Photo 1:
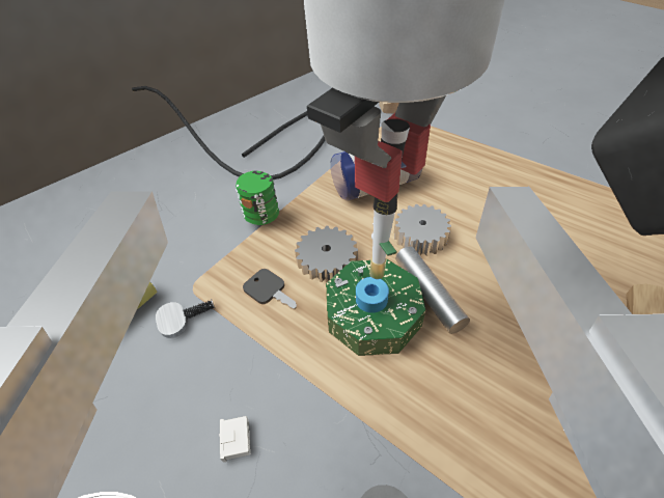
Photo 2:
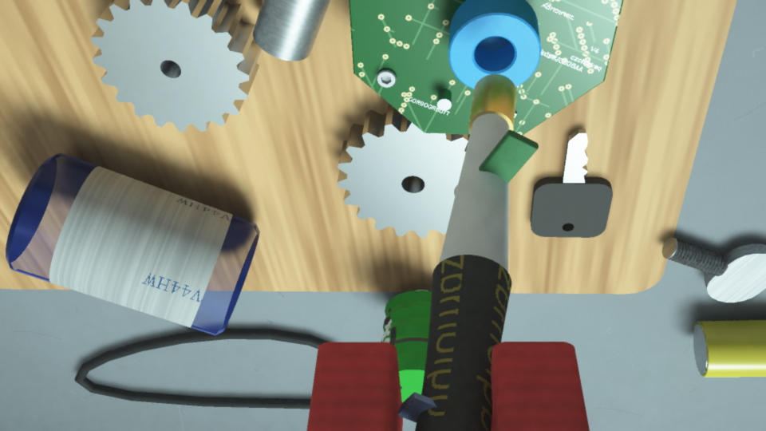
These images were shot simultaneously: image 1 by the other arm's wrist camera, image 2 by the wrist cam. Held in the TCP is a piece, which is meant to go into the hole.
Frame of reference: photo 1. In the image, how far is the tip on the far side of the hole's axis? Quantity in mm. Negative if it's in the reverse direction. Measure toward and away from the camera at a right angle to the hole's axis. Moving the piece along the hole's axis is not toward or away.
-1.2

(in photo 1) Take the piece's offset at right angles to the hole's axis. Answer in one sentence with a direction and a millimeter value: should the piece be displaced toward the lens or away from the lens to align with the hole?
It should be displaced 1.2 mm away from the lens.

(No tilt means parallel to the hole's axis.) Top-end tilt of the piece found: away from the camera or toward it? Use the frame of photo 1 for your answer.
The top end is tilted 5° away from the camera.

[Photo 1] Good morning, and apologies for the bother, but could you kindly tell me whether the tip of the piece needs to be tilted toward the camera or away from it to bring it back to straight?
Away

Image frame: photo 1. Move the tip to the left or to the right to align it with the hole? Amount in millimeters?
Left, 2.2 mm

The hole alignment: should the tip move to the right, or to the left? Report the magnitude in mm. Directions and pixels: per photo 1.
Left, 2.2 mm

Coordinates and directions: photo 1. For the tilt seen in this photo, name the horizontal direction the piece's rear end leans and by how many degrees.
Right, 2°
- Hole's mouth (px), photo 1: (372, 289)
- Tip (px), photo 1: (376, 274)
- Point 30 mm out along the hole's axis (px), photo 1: (373, 259)
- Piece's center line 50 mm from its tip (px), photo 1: (384, 209)
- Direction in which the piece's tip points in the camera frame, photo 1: [-0.01, 0.72, 0.70]
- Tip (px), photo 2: (495, 90)
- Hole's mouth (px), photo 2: (494, 55)
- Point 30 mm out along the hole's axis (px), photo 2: (497, 136)
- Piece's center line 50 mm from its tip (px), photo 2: (472, 272)
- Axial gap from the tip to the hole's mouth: 17.8 mm
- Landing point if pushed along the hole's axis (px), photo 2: (493, 45)
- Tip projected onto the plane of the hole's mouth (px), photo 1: (375, 291)
